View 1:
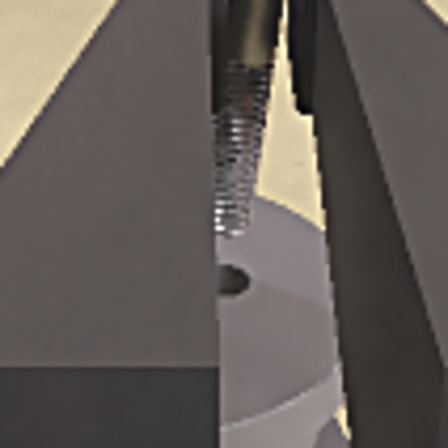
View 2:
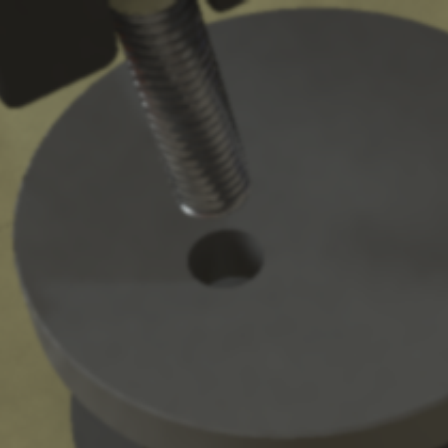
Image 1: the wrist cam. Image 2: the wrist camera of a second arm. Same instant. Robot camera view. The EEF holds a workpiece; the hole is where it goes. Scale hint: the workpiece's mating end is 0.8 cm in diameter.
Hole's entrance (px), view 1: [222, 280]
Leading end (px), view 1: [223, 221]
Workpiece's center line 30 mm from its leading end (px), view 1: [251, 33]
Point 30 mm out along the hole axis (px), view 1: [224, 98]
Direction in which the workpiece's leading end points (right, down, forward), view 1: [-0.12, 0.91, 0.40]
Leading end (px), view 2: [214, 189]
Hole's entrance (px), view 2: [226, 258]
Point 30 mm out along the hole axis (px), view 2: [187, 30]
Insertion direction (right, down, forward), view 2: [0.04, 0.50, 0.87]
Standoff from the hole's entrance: 10.1 mm
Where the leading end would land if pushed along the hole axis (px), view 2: [225, 258]
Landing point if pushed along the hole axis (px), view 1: [223, 280]
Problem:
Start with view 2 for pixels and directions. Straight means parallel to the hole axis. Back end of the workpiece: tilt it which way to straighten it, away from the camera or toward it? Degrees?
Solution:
Away from the camera, 3°
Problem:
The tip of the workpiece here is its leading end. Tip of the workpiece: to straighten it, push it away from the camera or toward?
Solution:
Toward
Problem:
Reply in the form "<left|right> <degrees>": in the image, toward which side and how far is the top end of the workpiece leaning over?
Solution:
left 6
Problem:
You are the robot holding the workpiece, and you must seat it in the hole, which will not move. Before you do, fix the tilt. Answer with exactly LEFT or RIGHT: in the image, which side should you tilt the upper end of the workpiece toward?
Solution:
RIGHT
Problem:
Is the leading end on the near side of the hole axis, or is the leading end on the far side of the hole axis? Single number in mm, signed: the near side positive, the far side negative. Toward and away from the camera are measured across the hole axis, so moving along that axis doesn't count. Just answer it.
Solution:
0.0
